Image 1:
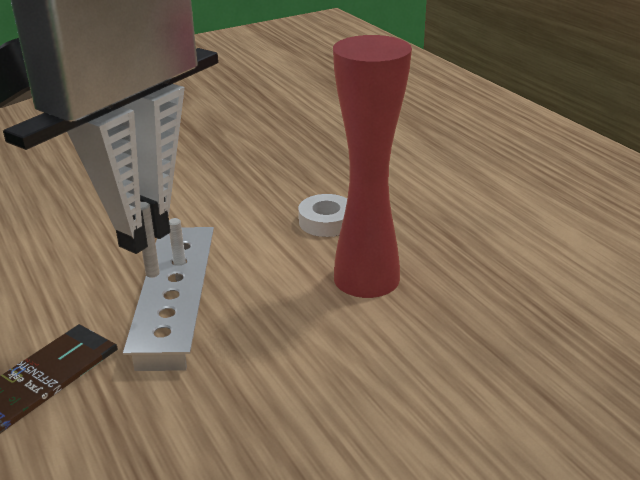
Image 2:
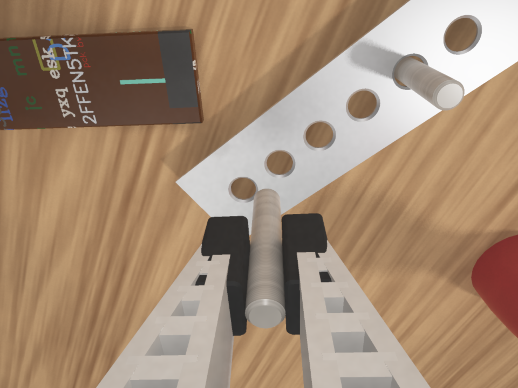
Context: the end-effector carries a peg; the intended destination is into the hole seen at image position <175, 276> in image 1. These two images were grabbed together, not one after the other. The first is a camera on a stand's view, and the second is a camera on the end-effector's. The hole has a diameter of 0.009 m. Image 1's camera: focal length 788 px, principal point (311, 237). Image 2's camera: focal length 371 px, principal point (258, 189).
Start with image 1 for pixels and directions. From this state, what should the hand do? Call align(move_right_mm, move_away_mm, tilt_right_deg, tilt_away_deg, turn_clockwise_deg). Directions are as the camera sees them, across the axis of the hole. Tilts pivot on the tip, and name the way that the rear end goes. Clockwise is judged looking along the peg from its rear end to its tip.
align(11.8, 32.8, 0, 0, 0)
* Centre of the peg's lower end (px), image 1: (152, 274)
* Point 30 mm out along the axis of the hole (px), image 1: (169, 232)
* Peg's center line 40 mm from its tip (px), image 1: (142, 207)
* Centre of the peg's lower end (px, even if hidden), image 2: (266, 198)
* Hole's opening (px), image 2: (362, 105)
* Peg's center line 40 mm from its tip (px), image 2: (265, 310)
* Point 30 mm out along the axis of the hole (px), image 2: (390, 140)
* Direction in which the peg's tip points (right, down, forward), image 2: [0.03, -0.48, 0.88]
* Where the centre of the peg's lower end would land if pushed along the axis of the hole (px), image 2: (267, 159)
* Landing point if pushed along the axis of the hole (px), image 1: (159, 314)
